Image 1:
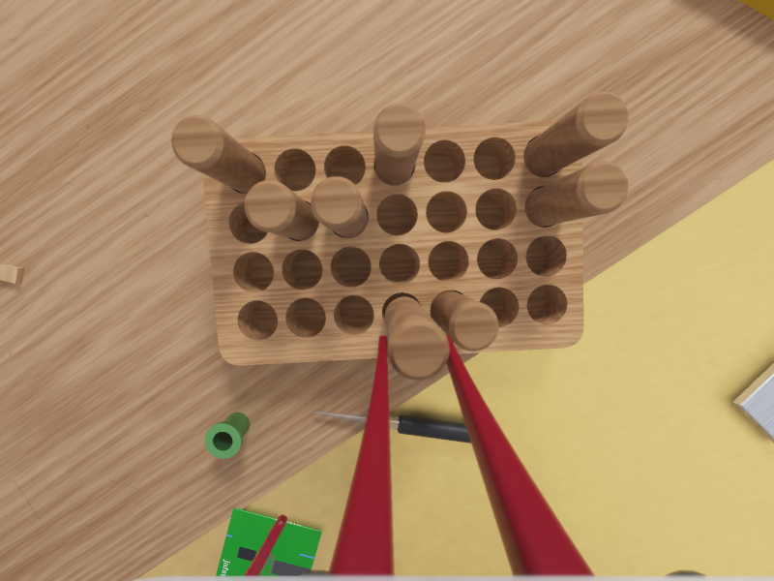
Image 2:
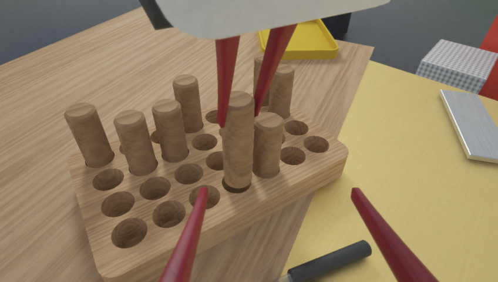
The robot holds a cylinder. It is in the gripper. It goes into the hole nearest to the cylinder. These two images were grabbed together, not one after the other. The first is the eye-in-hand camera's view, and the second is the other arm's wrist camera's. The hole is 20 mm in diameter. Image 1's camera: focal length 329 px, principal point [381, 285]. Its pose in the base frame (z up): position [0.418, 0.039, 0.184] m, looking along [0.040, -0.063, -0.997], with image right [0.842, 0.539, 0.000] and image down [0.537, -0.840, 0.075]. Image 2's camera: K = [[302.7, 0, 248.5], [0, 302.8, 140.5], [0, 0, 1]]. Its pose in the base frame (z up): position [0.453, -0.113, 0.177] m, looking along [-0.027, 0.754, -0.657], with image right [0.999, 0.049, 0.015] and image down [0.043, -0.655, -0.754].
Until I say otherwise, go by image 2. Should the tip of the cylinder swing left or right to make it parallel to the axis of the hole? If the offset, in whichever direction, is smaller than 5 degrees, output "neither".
neither

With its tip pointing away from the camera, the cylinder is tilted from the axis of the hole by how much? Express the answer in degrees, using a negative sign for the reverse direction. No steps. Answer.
0

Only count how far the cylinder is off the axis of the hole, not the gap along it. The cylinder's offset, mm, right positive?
1.0 mm

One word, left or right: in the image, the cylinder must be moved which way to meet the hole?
left

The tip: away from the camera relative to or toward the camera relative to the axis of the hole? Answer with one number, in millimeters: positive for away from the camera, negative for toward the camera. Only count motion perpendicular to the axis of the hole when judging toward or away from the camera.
-0.4

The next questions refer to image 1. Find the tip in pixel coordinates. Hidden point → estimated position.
[403, 315]

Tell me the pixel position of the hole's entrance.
[402, 312]

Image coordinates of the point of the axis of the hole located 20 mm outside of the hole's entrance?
[405, 319]

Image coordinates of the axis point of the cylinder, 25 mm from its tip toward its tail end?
[408, 325]

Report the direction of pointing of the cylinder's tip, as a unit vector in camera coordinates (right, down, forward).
[0.00, -0.07, 1.00]

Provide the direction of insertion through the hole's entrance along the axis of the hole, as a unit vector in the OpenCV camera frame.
[0.00, -0.07, 1.00]

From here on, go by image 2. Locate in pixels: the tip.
[238, 179]

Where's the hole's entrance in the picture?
[236, 181]

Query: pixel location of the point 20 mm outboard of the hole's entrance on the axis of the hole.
[236, 160]

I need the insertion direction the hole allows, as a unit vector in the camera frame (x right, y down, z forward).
[-0.02, 0.75, 0.66]

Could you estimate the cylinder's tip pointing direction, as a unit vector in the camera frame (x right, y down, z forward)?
[-0.02, 0.75, 0.66]

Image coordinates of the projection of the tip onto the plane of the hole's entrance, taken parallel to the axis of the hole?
[238, 182]

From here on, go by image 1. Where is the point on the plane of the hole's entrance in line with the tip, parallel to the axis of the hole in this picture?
[403, 314]
